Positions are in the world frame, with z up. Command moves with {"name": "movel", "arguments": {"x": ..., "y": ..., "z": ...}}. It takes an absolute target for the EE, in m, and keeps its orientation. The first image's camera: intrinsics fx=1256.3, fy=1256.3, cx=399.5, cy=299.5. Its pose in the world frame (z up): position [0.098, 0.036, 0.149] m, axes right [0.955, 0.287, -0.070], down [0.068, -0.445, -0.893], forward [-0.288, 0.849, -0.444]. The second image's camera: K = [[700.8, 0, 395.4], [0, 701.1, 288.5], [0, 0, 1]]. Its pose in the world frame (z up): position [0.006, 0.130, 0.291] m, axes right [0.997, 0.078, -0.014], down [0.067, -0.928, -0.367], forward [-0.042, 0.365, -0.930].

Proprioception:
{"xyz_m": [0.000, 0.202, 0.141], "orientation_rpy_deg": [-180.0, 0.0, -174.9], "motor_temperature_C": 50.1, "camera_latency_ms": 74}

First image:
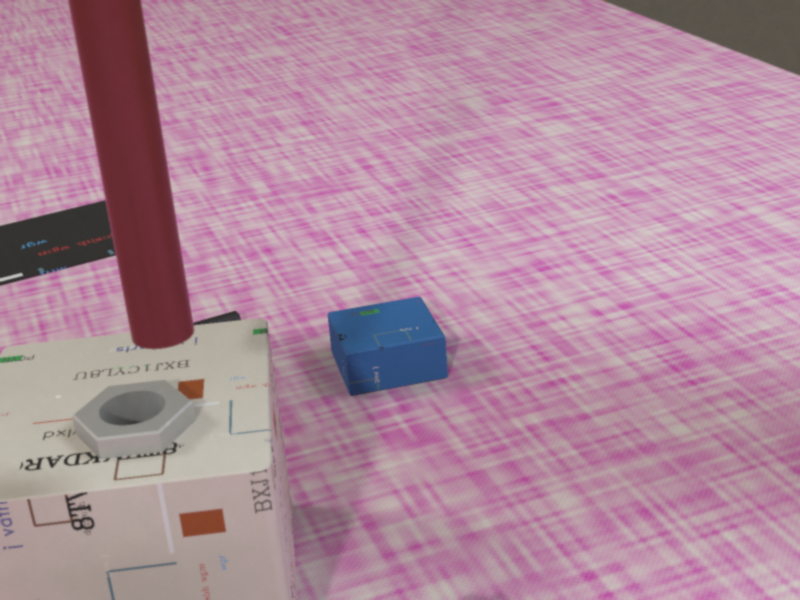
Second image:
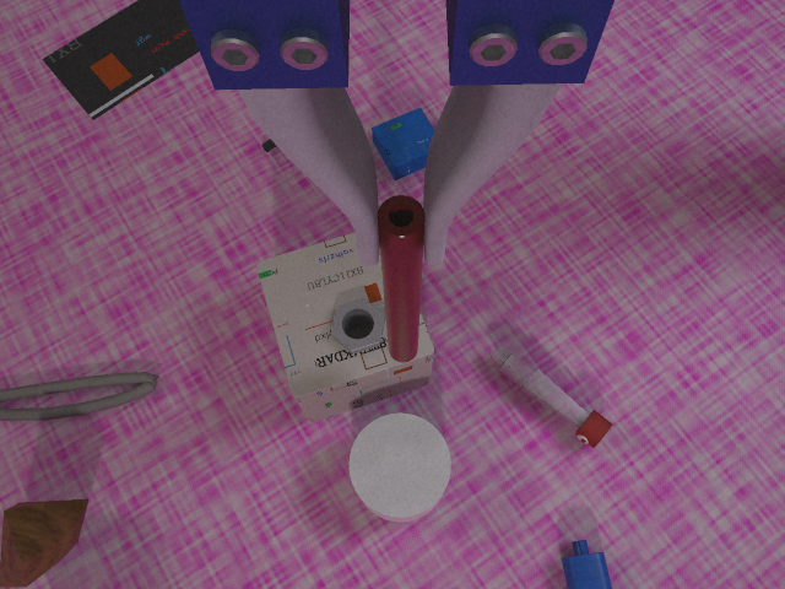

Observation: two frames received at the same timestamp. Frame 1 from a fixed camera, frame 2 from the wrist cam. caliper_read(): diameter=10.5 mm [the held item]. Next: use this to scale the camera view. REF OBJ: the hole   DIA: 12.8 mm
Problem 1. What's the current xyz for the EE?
[0.000, 0.202, 0.141]

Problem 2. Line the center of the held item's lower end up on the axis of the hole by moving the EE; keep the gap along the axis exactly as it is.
{"name": "movel", "arguments": {"x": -0.019, "y": 0.219, "z": 0.141}}

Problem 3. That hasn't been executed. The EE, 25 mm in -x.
{"name": "movel", "arguments": {"x": -0.025, "y": 0.202, "z": 0.141}}
